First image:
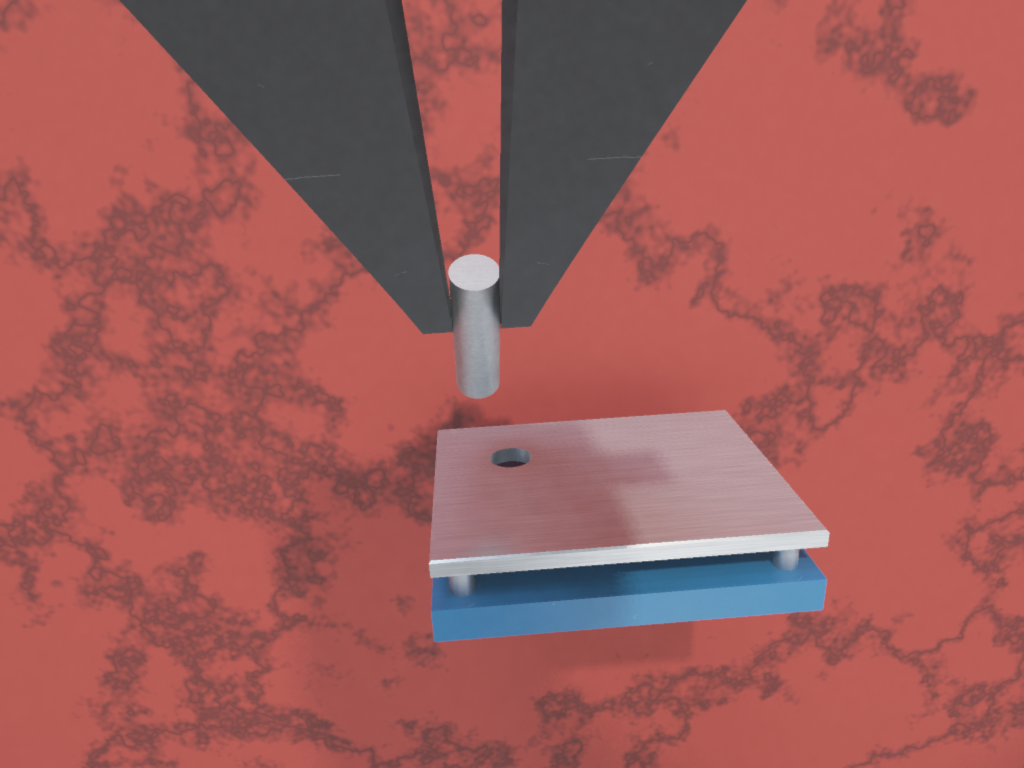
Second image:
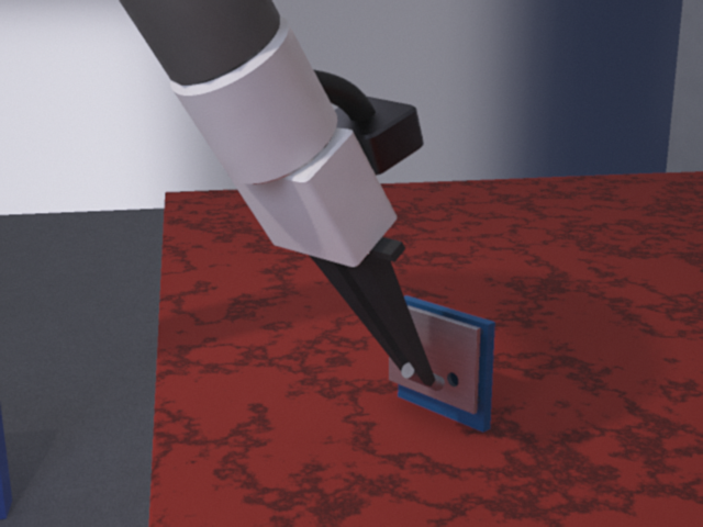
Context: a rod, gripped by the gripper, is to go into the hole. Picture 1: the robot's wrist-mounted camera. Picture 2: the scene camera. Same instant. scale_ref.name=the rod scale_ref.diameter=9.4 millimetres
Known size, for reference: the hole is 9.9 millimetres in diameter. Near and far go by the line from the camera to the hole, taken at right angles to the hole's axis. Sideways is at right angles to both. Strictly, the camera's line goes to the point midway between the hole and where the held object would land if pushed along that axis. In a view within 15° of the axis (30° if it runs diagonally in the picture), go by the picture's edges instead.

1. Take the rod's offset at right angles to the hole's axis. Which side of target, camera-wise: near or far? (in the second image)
Near.
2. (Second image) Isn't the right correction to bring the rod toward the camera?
No
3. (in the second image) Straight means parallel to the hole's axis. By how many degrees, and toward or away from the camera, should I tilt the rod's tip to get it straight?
18 degrees, toward the camera.
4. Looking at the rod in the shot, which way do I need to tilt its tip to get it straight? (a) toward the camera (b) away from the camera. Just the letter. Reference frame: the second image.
a
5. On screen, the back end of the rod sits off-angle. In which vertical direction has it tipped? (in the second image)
Up
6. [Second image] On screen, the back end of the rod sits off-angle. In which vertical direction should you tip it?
Down
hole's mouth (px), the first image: (510, 457)
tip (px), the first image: (478, 381)
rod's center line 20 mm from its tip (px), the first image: (475, 319)
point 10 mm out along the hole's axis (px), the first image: (508, 419)
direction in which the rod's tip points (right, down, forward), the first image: [-0.02, 0.60, 0.80]
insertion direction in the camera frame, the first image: [0.05, 0.93, 0.37]
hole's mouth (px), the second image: (452, 379)
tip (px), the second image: (438, 383)
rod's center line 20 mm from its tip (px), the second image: (420, 375)
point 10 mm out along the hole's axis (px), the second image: (442, 383)
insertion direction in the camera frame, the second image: [0.72, -0.19, 0.66]
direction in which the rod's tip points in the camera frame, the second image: [0.63, 0.34, 0.69]
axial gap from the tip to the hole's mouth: 22 mm
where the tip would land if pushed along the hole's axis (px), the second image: (460, 374)
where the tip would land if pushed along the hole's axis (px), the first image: (484, 471)
